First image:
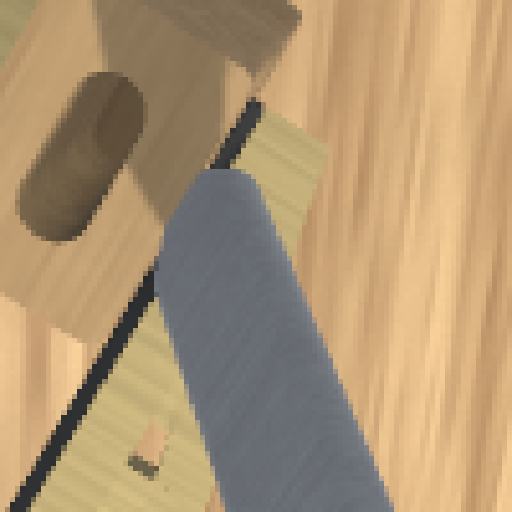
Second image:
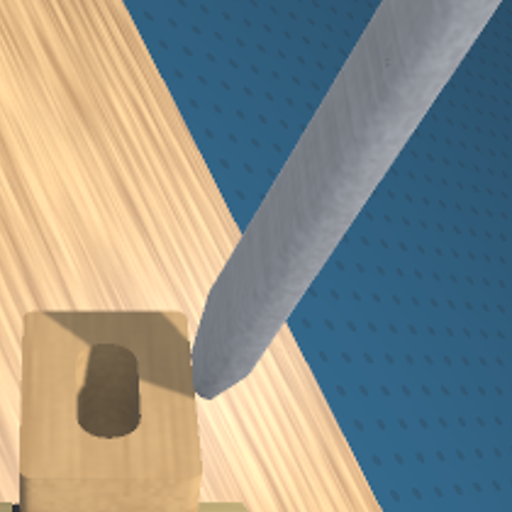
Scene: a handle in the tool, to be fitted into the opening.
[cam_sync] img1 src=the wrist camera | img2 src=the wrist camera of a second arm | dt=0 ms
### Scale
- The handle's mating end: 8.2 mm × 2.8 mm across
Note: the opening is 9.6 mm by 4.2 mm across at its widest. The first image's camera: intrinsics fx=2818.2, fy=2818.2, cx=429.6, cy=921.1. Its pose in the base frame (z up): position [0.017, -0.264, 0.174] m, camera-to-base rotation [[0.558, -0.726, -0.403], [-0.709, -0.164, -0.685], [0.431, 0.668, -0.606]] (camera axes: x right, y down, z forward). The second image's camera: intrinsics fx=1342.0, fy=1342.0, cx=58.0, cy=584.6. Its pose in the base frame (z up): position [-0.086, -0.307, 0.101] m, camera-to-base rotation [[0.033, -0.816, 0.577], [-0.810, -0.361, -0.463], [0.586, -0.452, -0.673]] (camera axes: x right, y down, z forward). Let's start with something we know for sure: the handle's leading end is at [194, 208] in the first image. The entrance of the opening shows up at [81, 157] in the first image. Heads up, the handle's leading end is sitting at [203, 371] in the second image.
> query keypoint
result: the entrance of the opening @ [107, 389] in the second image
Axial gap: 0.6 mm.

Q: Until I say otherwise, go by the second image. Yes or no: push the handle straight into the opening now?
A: No. Tilt the handle's tail end 20° left and 5° away from the camera, pivoting on its leading end. Move the handle 6.3 mm left and 1.6 mm toward the camera. Then push it straight in.
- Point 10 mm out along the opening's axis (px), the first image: [55, 180]
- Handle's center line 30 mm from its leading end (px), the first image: [293, 476]
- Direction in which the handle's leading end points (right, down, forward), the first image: [-0.21, -0.60, 0.78]
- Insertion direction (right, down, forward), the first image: [0.01, -0.36, 0.93]
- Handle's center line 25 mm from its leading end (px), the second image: [403, 56]
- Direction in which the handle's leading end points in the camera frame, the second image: [-0.33, 0.53, 0.78]
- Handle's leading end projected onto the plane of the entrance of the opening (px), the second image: [203, 379]
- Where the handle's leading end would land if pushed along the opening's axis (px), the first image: [195, 206]
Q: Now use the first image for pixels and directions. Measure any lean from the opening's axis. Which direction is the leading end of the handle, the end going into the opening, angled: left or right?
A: left
